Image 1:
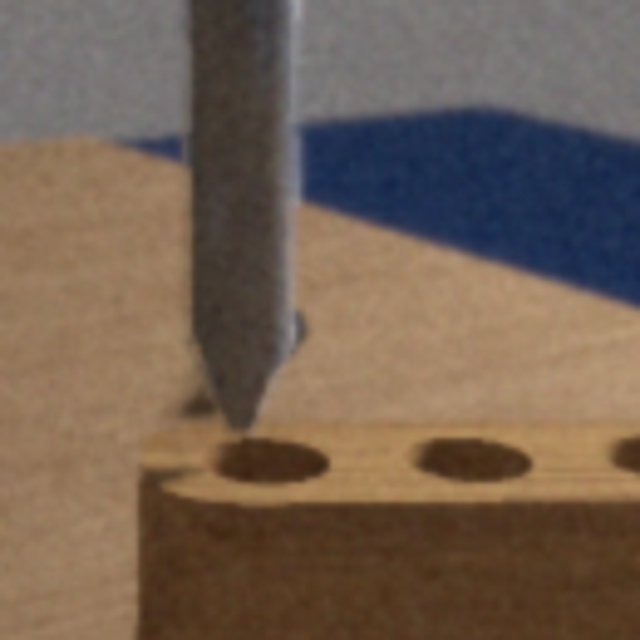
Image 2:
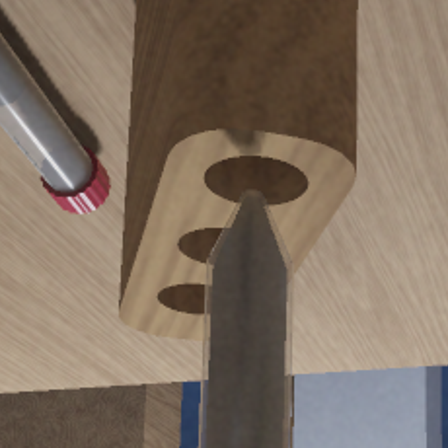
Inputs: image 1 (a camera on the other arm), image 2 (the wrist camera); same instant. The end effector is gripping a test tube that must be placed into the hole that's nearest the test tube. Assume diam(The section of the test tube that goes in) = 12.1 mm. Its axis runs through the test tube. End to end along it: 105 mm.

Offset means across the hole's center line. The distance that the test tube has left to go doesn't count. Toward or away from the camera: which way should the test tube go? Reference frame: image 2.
Away from the camera

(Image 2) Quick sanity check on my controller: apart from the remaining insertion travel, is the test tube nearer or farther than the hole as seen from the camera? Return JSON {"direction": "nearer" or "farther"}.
{"direction": "nearer"}

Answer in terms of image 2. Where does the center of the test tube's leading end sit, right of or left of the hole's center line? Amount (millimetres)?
0 mm

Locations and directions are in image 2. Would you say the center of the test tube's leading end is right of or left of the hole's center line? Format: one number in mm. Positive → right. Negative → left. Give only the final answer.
0

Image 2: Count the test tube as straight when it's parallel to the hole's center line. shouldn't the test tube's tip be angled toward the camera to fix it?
yes

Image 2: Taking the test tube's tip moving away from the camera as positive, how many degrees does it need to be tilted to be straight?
-2°

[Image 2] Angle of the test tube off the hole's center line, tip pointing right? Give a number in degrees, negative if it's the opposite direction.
0
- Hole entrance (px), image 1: (264, 460)
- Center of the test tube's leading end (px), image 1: (239, 433)
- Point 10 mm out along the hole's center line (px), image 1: (268, 377)
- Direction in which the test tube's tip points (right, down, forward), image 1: [-0.02, 0.93, 0.37]
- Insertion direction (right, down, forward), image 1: [-0.05, 0.93, 0.36]
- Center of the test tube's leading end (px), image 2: (252, 195)
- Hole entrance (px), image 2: (256, 181)
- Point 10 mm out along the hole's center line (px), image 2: (254, 245)
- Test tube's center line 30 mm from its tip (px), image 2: (246, 395)
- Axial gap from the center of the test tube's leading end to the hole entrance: 4 mm
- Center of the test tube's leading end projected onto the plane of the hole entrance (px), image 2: (253, 170)
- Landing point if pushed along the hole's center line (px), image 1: (238, 464)

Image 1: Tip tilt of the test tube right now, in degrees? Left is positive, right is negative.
-2°

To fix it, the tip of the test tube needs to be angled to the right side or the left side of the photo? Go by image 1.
It needs to be angled to the left side.
